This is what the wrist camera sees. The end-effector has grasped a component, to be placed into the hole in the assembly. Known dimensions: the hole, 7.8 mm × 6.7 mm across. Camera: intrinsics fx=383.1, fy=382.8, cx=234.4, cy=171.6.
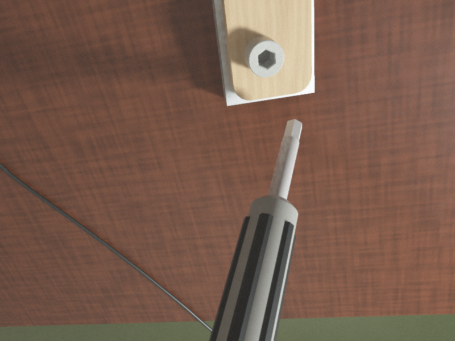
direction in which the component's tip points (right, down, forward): [0.26, -0.80, 0.55]
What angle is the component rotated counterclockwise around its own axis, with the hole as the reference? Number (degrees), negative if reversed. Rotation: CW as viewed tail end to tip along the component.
-3
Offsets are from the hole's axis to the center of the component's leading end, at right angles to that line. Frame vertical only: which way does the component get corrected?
Toward the top
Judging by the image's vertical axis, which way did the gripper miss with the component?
Down
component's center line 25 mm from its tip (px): (283, 170)
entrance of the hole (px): (266, 59)
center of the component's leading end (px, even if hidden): (294, 124)
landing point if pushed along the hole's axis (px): (288, 116)
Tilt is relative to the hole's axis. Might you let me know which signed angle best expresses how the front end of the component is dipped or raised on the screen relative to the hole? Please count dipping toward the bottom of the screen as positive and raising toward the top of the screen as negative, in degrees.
-25°
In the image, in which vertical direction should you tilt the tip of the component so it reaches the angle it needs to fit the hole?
Down
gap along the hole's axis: 9.2 mm
